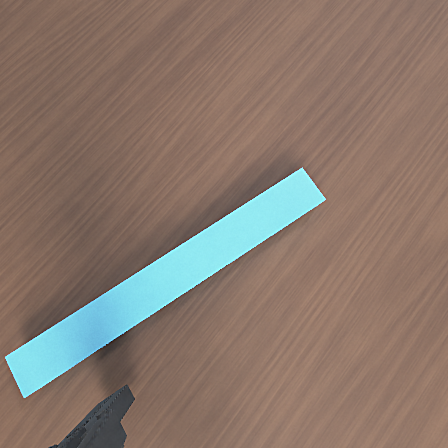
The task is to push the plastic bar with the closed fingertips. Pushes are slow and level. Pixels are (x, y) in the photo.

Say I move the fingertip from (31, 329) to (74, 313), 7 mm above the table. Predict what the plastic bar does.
It slides along with almost no turn.
